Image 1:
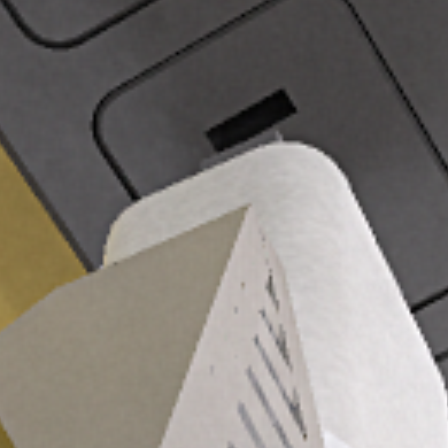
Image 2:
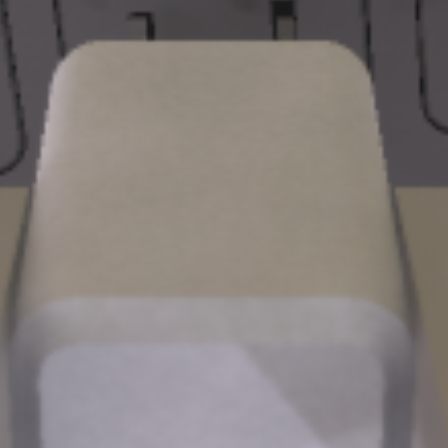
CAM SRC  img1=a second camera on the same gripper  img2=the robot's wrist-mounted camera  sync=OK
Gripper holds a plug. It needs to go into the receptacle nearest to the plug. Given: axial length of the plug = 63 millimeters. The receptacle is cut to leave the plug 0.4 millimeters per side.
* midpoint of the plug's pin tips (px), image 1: (278, 223)
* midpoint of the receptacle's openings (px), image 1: (293, 189)
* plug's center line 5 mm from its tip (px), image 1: (278, 248)
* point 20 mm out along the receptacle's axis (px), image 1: (294, 293)
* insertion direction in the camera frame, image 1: [0.00, -0.48, 0.88]
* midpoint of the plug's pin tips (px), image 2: (211, 49)
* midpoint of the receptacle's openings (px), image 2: (214, 42)
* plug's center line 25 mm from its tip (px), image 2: (211, 173)
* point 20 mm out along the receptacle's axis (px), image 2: (215, 135)
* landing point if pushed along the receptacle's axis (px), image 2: (211, 28)
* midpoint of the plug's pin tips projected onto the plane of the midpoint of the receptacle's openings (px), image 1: (278, 199)
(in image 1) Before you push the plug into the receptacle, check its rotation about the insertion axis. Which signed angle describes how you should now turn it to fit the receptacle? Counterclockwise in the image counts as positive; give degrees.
+6°
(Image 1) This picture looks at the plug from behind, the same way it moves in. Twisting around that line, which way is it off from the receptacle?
Clockwise.
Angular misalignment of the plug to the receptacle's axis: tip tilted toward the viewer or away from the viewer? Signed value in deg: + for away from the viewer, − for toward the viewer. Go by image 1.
0
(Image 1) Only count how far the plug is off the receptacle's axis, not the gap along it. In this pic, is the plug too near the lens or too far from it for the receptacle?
Too far
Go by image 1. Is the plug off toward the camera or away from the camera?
away from the camera
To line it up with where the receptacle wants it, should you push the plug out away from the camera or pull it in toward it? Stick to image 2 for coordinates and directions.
Push out
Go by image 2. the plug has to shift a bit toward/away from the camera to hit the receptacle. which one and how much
away, 1.4 mm
